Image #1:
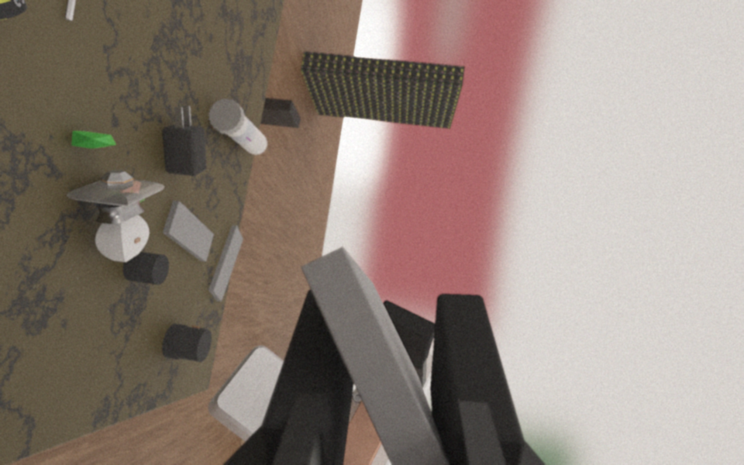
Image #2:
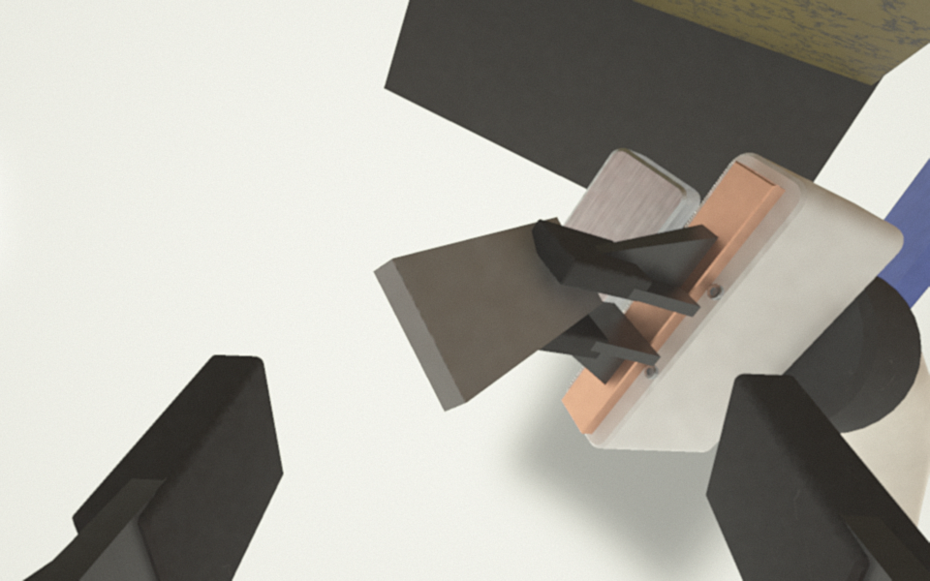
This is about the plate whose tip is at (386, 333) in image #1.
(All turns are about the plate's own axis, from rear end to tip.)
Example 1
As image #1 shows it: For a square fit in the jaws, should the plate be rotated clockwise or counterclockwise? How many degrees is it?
Clockwise, 28.1°
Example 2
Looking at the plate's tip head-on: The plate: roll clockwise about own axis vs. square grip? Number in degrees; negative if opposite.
28.1
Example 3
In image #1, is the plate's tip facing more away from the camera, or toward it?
Away
